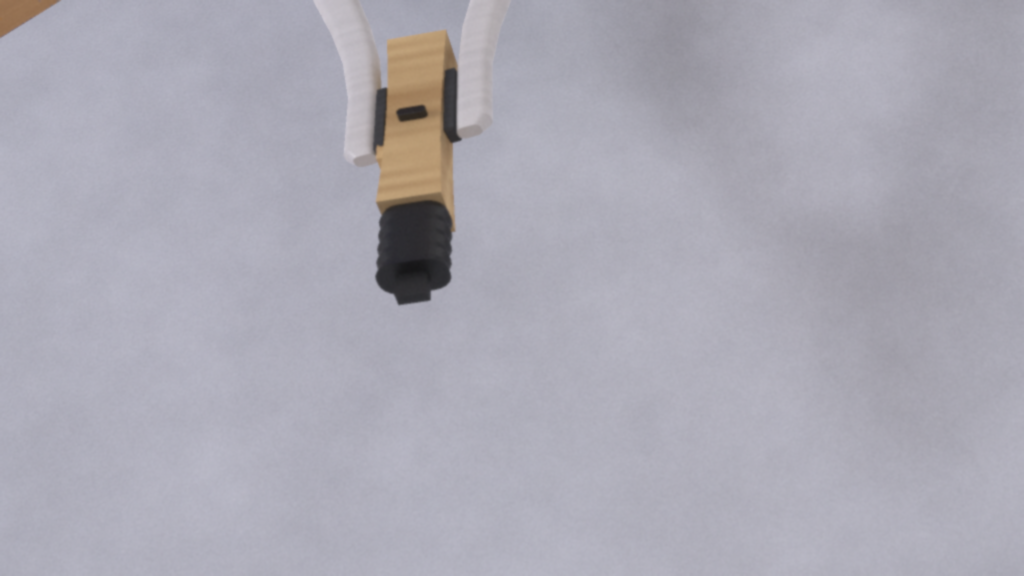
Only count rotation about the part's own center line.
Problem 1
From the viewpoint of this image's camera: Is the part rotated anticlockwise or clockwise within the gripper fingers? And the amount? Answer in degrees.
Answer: 8 deg clockwise
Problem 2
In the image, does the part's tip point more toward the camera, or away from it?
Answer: toward
